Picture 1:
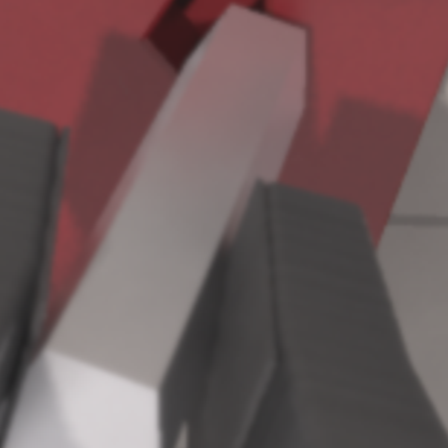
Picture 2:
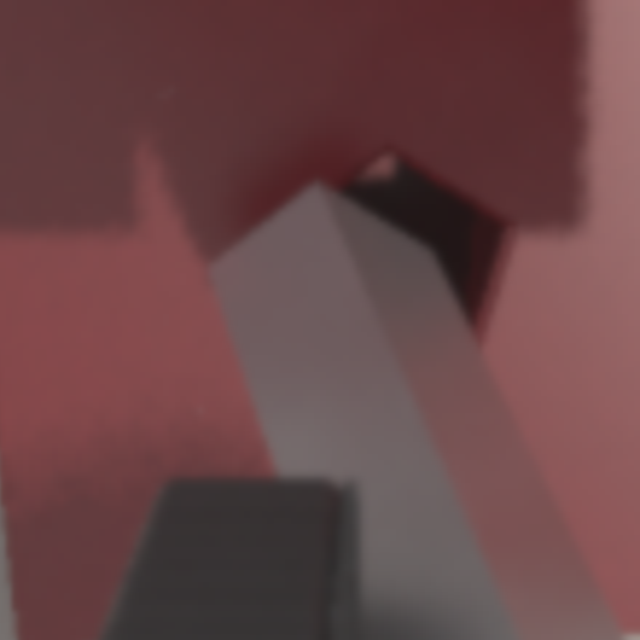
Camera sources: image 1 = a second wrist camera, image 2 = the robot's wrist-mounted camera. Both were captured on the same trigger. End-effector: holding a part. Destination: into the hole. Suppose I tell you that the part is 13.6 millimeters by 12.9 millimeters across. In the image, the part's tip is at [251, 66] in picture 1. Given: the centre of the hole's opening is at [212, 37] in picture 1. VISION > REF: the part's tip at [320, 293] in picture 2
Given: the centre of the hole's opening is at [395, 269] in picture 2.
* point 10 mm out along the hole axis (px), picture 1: [213, 75]
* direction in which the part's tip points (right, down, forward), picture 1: [0.25, -0.51, 0.82]
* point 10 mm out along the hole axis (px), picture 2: [390, 333]
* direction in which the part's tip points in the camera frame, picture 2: [-0.20, -0.46, 0.86]
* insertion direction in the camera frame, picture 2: [0.00, -0.47, 0.88]
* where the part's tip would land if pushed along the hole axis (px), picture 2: [323, 265]
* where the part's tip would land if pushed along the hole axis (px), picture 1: [250, 49]
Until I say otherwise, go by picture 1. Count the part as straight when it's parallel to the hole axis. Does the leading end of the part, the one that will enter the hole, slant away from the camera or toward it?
away
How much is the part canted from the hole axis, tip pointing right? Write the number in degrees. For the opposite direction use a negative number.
11
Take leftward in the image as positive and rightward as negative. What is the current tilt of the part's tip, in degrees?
-11°
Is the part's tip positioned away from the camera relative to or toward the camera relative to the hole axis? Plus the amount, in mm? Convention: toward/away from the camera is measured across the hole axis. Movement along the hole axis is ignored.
away, 2 mm
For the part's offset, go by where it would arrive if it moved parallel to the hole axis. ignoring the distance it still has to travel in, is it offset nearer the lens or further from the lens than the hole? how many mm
further from the lens, 2 mm
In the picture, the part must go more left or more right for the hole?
More left
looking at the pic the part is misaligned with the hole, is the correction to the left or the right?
to the left
